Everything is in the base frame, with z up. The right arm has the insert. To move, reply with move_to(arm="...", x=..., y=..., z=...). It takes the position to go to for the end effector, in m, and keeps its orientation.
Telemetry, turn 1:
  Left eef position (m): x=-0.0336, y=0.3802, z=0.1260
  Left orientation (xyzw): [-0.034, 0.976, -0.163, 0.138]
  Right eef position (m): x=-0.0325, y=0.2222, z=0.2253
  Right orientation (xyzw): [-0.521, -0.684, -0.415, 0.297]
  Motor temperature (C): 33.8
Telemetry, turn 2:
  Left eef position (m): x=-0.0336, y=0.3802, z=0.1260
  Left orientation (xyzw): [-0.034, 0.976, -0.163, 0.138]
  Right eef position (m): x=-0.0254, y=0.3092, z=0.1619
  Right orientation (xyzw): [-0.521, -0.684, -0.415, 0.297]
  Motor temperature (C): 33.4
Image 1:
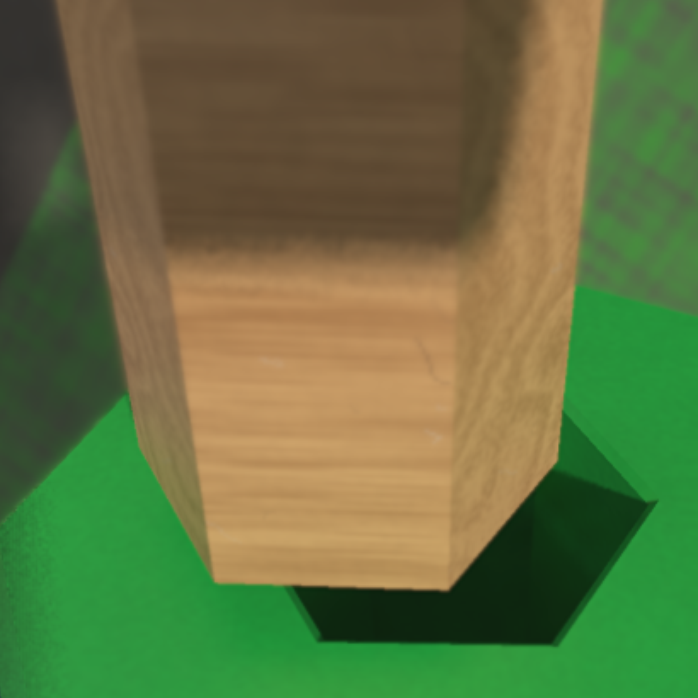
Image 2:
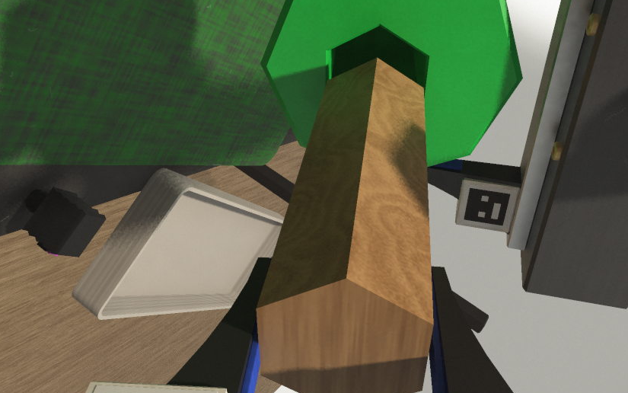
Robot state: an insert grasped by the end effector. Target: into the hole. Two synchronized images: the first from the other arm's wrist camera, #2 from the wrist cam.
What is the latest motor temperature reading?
33.4 C
